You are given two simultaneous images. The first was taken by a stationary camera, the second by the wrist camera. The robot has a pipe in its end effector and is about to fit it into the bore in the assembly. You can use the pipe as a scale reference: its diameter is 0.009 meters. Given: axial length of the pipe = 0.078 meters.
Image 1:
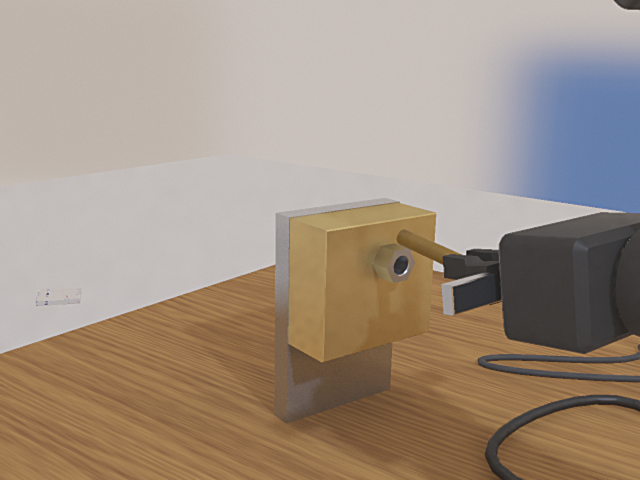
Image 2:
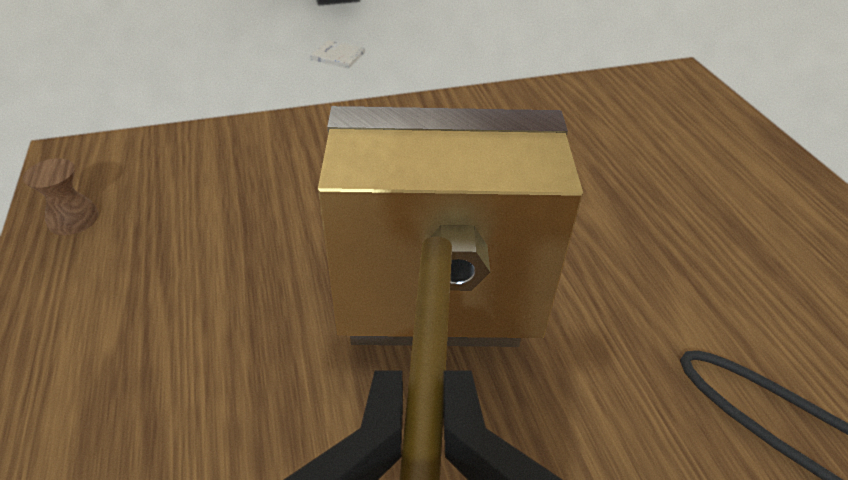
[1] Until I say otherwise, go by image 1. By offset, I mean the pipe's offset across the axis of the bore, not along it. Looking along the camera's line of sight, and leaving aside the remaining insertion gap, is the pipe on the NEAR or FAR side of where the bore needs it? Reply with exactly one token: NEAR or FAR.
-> NEAR
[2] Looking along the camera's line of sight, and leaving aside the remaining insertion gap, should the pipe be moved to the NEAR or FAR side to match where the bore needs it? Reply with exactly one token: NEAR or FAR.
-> FAR
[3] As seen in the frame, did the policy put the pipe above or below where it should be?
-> Above
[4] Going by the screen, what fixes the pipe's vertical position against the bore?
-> Bring it lower
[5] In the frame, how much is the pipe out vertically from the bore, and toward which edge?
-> 15.4 mm, toward the top edge
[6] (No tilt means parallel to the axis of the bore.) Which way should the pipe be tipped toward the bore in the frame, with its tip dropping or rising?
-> dropping
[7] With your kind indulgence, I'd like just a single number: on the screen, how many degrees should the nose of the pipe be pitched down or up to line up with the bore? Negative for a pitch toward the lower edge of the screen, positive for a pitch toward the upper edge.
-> -5.2°
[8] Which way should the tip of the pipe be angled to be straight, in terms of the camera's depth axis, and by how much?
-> Toward the camera, 2.2°
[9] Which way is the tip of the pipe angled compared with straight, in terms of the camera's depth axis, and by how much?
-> Away from the camera, 2.2°
